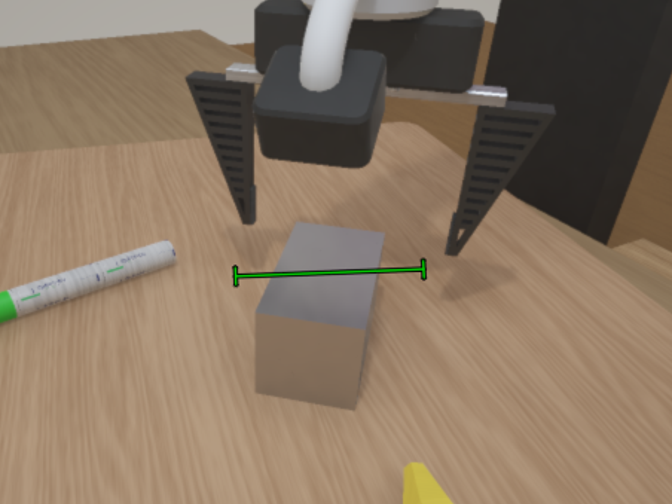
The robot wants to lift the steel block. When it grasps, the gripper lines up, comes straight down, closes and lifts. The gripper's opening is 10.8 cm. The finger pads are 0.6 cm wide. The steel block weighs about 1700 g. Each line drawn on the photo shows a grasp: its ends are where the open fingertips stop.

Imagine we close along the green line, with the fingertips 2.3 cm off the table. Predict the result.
It slips out of the fingers as they lift.
